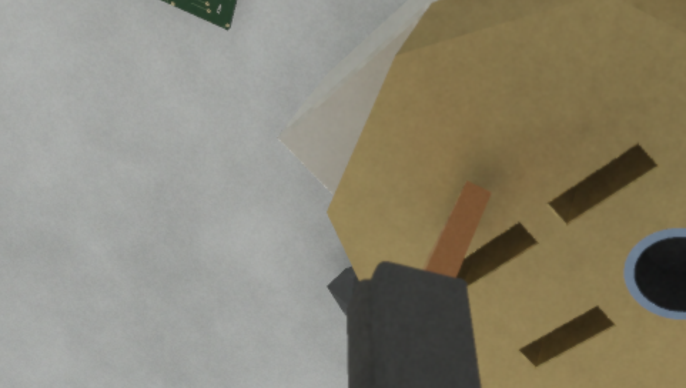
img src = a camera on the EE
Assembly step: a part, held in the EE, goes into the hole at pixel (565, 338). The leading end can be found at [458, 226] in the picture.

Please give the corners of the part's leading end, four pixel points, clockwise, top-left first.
[467, 179], [492, 191], [450, 269], [427, 258]
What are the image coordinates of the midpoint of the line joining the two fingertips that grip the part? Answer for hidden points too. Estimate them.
[374, 367]
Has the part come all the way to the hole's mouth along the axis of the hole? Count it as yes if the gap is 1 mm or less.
No
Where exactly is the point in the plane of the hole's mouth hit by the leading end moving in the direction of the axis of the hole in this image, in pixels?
[465, 211]
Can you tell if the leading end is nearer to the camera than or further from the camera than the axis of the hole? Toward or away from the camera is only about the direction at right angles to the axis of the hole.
Nearer
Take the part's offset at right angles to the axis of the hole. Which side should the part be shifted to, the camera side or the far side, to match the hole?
The far side, 23 mm.
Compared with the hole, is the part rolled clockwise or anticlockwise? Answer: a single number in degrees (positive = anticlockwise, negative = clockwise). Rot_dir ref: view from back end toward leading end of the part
24
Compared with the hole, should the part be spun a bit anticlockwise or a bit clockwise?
clockwise
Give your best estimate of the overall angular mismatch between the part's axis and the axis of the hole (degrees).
1°
